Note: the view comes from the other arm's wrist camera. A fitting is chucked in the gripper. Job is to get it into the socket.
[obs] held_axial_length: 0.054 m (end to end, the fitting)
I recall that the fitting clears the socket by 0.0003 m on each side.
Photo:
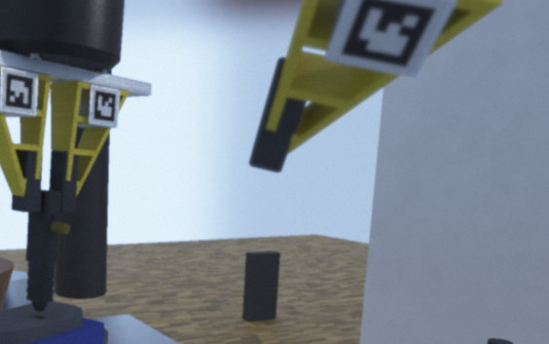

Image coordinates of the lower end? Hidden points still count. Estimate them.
(39, 310)

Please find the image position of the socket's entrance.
(38, 317)

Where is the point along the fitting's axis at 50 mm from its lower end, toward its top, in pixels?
(44, 199)

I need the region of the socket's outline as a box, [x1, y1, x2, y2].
[29, 314, 47, 319]

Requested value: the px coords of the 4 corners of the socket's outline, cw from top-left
(29, 316), (36, 314), (47, 317), (40, 319)

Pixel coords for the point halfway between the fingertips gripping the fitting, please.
(44, 211)

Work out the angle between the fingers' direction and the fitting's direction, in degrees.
0°

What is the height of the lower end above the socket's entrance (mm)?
2.4 mm

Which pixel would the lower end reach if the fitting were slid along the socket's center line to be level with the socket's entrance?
(39, 316)

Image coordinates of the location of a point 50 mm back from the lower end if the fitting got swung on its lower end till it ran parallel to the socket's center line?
(38, 199)

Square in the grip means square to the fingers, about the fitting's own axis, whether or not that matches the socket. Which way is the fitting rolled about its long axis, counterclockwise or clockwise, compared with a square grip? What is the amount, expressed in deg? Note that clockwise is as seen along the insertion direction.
Unclear from this view: somewhere between 12° clockwise and 20° counterclockwise. A closer look or another angle would help.

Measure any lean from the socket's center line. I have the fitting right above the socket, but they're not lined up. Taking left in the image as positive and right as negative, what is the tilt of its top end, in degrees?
-3°

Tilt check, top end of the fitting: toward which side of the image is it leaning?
Right

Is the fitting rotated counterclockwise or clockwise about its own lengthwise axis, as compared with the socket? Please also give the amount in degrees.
Hard to tell from this view: probably between 27° clockwise and 5° counterclockwise. I'd look again from closer, or from another side.

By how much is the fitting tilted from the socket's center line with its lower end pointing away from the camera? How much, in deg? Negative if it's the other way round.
-1

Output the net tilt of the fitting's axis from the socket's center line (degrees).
3°
